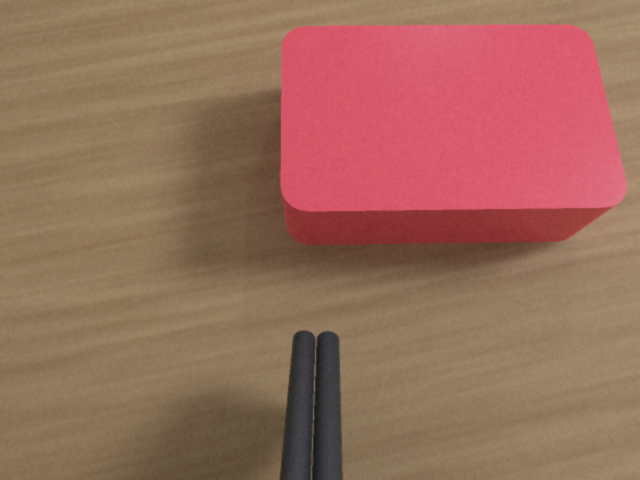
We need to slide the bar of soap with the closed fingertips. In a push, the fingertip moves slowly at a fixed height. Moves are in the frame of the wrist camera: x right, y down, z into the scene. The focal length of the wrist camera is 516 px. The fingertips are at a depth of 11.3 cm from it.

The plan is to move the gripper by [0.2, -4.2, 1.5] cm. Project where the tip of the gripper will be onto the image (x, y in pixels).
[323, 182]

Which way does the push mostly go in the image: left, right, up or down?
up

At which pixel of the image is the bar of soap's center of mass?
[435, 136]

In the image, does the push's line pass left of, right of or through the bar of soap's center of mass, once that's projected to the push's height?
Left of it

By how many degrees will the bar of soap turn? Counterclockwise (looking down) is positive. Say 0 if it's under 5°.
-17

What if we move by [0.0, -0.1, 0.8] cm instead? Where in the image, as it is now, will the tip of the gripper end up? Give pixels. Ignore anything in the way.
[315, 356]

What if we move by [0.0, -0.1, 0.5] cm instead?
[315, 357]

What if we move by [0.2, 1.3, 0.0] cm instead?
[323, 426]

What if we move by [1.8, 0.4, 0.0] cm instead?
[397, 384]
